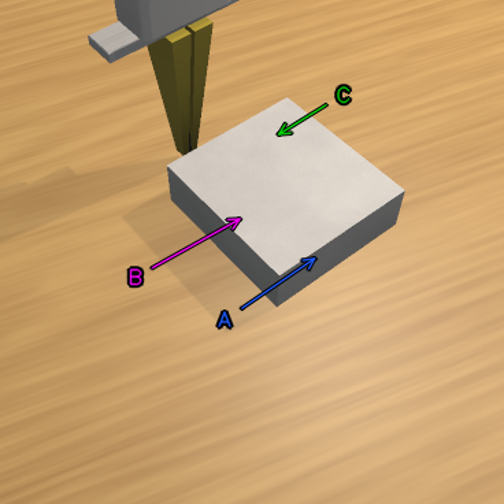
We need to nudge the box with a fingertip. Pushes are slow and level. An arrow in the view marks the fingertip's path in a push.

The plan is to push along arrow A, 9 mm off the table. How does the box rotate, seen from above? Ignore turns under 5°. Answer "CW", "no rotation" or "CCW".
CCW
